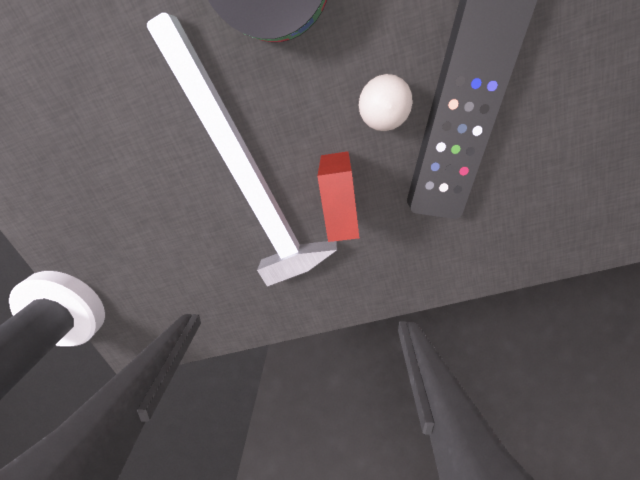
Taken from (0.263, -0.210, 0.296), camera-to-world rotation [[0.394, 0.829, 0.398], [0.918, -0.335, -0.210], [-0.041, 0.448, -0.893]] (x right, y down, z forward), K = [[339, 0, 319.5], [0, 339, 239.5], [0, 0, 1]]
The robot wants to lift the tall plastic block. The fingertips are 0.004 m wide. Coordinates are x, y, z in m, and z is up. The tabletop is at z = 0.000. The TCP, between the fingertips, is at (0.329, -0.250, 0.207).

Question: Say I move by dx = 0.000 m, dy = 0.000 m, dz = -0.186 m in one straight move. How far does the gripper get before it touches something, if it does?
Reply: All the way
